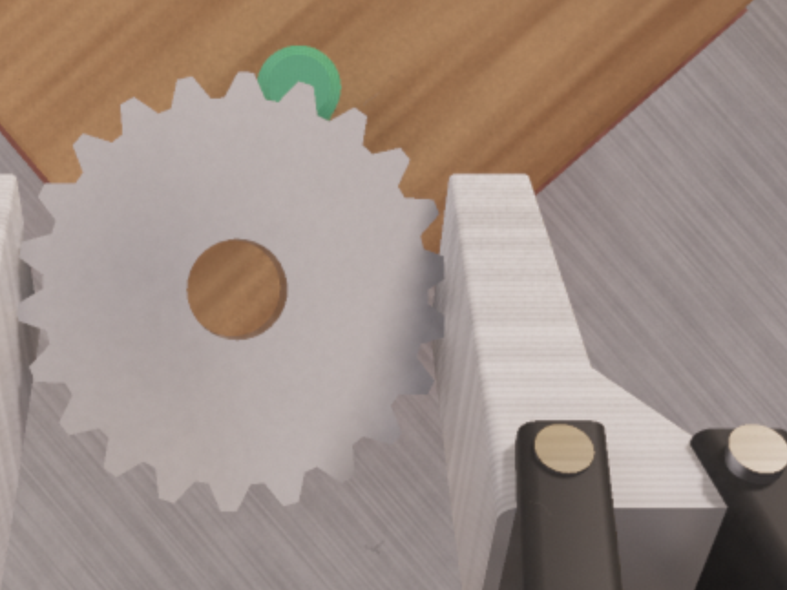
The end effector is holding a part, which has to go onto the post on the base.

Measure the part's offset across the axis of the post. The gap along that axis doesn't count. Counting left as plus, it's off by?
7 mm

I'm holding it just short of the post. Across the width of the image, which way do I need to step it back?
To the right.

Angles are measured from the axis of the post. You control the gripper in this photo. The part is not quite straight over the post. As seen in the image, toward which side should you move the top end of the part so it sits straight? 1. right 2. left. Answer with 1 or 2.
2

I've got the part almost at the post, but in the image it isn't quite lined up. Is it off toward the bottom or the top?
bottom
